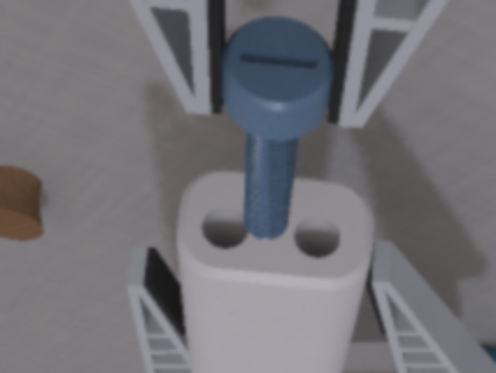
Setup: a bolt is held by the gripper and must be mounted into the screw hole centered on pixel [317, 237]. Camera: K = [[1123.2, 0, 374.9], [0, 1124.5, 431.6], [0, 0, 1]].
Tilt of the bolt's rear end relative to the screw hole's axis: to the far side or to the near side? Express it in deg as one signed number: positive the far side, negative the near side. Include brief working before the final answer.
If it were straight, the bolt would be seen about 28° from end-on
It's seen about 29° from end-on
Its rear end leans 29 - 28 = 1° to the far side, so its tip points to the near side
So: +1
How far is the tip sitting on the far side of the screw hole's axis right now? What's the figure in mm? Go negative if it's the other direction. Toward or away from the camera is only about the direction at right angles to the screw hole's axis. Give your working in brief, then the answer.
Tip at (265, 221), screw hole at (317, 237)
Gap along the axis ≈ 18.7 mm
Pushed straight in, it lands at (263, 269)
Its miss has a component of 37.9 px to the near side
Scale that way ≈ 4.74 px/mm
Offset = 37.9 / 4.74 = 8.0 mm
So: -8.0
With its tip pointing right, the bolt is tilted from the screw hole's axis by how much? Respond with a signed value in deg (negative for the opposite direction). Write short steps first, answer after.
Tip at (265, 221)
30 mm back along its center line: (273, 122)
If it were straight, that would be at (271, 123)
The difference has a component of 2.8 px right
At about 6.8 px/mm, that's 2.8 / 6.8 = 0.4 mm
Its rear end leans asin(0.4 / 30) = 1° that way, so its tip points left
So: -1
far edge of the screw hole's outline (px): (319, 216)
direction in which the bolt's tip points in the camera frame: [-0.13, 0.31, 0.94]
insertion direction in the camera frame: [-0.12, 0.31, 0.94]
